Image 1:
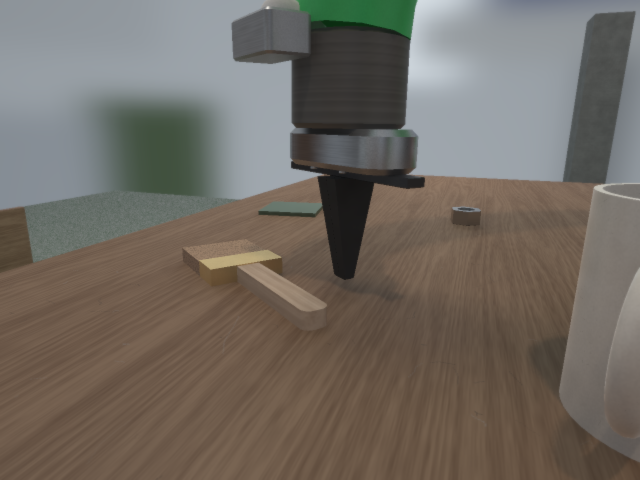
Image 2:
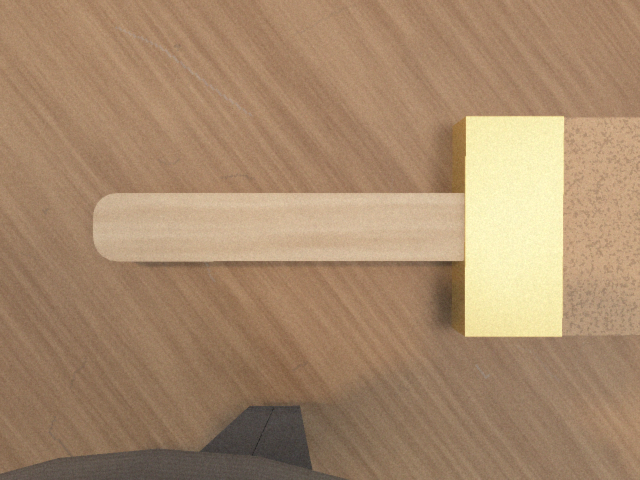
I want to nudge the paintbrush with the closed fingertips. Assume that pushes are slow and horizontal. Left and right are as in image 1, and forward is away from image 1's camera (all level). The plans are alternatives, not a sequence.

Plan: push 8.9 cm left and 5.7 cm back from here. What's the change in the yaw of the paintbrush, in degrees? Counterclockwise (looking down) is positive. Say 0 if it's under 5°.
-39

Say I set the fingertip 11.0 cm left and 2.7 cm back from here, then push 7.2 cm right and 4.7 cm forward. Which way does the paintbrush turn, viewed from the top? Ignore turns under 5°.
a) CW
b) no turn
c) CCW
c

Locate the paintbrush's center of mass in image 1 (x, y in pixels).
(244, 269)
